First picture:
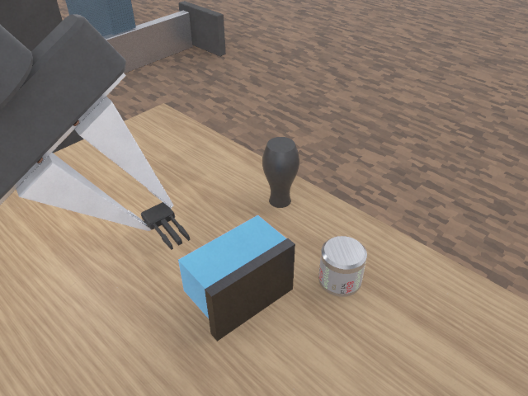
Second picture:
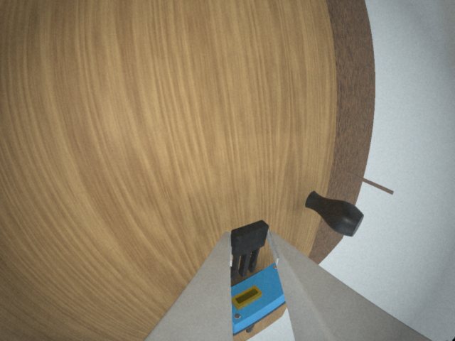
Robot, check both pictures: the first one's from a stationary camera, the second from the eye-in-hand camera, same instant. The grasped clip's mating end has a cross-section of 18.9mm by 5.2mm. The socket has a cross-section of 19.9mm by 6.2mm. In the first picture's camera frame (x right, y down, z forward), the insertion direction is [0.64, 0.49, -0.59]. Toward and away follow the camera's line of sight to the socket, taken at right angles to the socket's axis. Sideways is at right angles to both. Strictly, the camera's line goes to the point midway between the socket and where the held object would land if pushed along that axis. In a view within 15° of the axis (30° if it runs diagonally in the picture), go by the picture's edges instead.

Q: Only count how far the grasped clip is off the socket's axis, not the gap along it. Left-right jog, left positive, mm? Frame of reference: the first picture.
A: -4.4 mm
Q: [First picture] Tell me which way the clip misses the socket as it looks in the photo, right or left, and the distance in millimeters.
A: Left, 4.4 millimeters
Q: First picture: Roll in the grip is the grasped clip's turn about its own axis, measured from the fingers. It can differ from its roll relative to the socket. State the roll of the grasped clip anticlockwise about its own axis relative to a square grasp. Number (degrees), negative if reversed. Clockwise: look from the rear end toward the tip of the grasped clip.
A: 28
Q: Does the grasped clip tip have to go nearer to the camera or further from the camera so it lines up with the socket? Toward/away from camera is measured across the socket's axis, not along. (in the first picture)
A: Nearer
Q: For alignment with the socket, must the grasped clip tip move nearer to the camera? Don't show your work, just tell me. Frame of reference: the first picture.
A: Yes
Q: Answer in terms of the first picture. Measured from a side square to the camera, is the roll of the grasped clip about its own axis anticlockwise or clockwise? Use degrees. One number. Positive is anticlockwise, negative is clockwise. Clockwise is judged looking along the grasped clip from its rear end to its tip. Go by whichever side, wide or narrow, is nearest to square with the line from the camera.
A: 17
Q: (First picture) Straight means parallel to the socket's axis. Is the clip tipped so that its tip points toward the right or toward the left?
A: Its tip points toward the left.
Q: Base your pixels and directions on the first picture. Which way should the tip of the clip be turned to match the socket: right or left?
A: Right
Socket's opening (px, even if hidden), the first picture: (200, 254)
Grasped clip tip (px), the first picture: (180, 242)
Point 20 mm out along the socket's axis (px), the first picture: (185, 239)
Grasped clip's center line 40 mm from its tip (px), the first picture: (157, 214)
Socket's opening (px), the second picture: (247, 295)
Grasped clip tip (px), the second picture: (242, 274)
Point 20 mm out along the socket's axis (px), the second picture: (249, 284)
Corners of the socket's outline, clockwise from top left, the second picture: (234, 298), (254, 287), (258, 292), (238, 304)
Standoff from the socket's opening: 26.8 mm
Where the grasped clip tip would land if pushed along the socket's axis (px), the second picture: (240, 290)
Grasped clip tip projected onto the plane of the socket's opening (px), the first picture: (199, 262)
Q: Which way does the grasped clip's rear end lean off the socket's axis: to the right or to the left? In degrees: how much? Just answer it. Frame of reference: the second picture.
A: Right, 3°
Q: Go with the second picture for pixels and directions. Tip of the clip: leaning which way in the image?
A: Left
